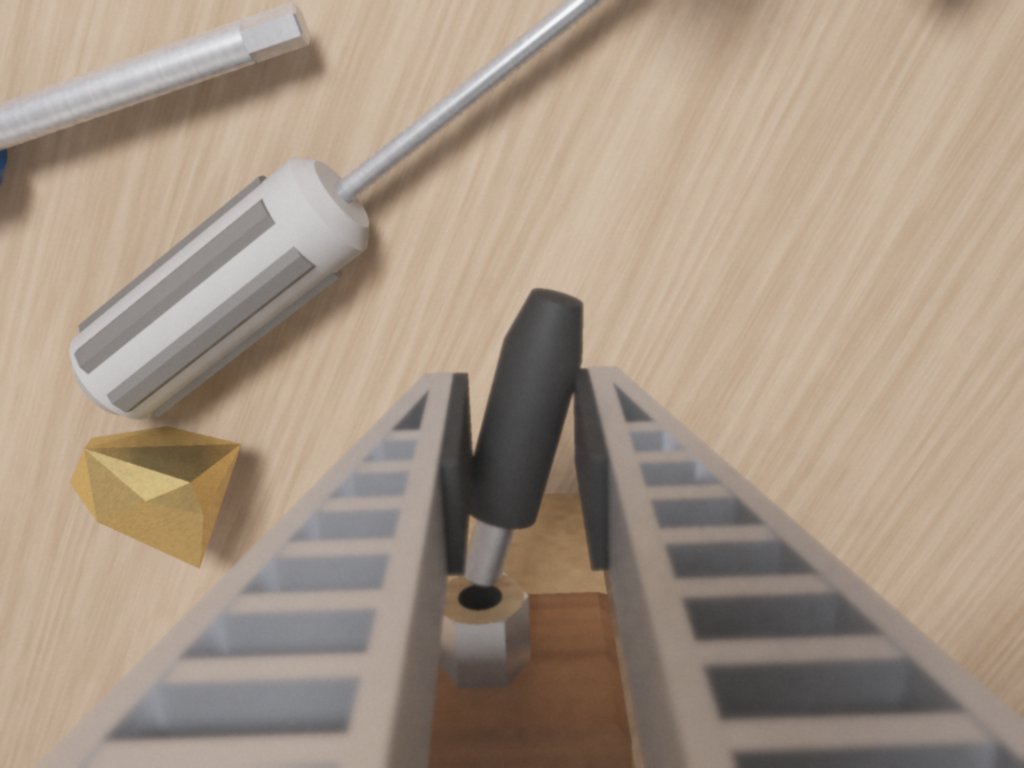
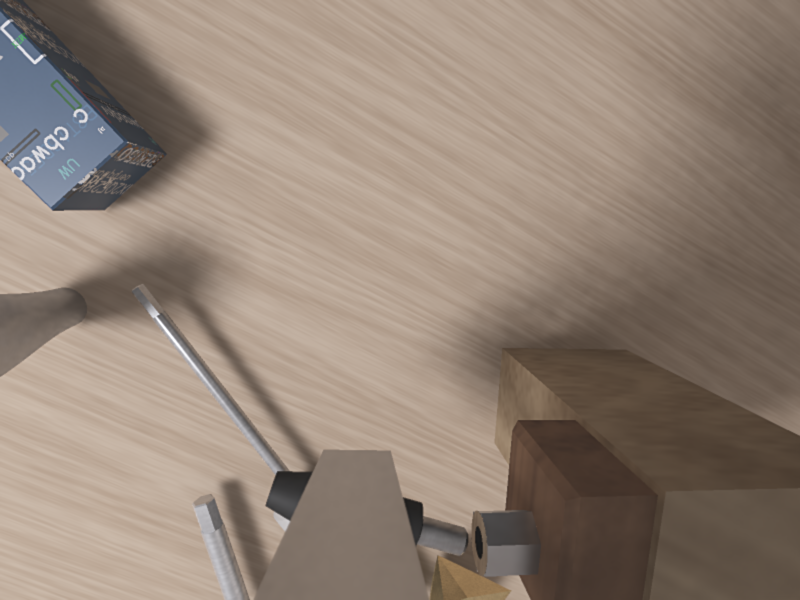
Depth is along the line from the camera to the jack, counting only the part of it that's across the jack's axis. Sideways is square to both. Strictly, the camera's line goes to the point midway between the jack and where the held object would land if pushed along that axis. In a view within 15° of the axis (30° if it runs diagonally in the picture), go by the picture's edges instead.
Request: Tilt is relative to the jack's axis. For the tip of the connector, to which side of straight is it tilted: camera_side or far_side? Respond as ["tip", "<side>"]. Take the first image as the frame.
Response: ["tip", "camera_side"]

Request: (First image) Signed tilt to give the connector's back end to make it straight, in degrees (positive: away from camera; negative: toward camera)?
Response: -3°

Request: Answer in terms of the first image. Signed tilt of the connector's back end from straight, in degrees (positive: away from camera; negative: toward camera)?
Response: +3°

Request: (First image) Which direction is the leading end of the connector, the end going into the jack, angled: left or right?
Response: left
